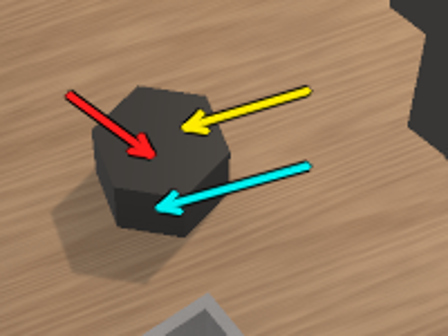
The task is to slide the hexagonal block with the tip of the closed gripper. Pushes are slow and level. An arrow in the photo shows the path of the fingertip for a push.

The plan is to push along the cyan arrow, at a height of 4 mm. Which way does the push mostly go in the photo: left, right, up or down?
left

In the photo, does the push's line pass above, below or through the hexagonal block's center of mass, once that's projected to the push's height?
Below it

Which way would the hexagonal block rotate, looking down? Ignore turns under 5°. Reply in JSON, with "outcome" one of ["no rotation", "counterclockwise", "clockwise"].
{"outcome": "clockwise"}
